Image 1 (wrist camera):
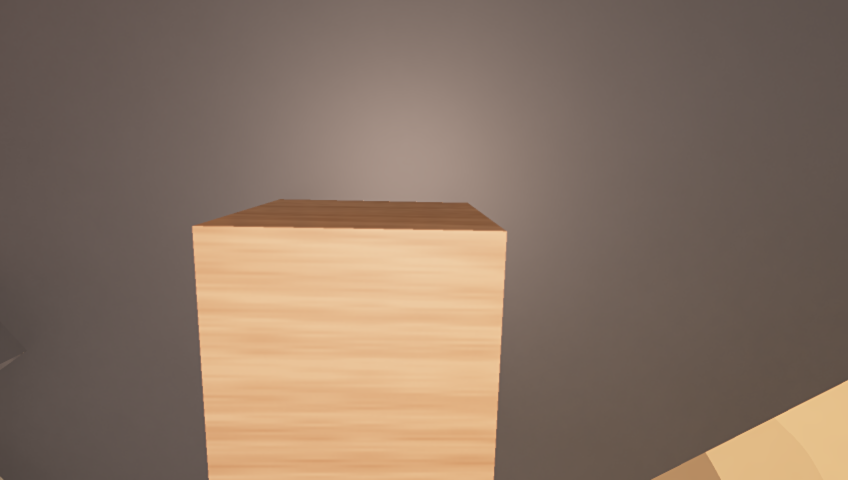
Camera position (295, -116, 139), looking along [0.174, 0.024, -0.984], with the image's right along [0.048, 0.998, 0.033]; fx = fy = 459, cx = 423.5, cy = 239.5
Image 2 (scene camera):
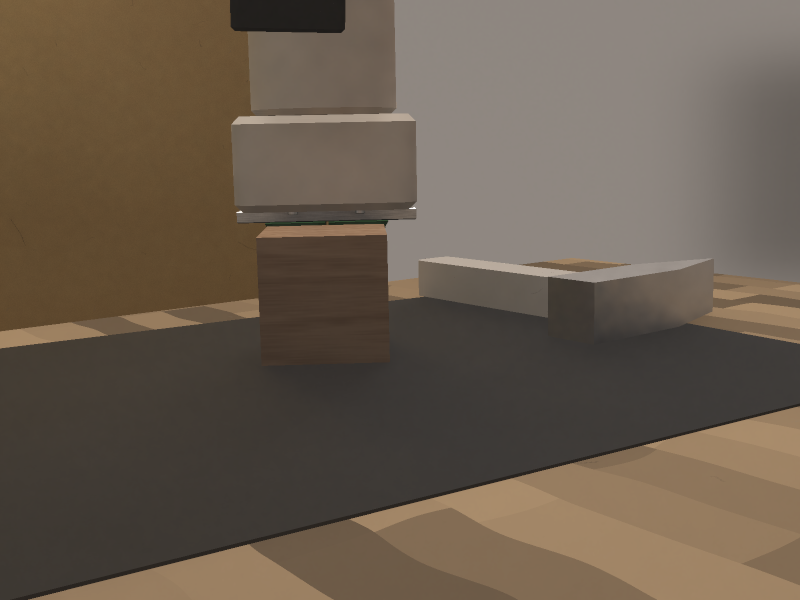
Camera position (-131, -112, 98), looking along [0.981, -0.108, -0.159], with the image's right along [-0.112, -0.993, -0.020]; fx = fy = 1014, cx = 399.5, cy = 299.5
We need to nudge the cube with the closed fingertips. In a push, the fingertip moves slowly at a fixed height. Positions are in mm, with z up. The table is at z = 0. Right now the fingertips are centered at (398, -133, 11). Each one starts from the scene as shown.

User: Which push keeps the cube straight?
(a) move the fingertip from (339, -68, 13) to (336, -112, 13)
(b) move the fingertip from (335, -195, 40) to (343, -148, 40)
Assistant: (a)

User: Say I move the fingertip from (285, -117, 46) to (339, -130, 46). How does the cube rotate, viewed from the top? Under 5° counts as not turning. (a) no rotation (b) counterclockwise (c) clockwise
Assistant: a

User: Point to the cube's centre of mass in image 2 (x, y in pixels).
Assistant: (325, 291)
